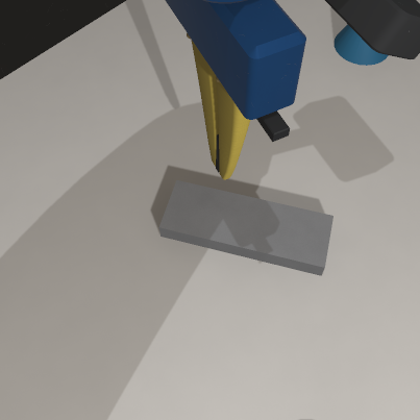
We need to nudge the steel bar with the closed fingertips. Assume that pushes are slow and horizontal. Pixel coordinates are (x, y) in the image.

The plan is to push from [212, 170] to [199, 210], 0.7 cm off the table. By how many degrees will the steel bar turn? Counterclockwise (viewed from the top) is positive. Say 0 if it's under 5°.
20
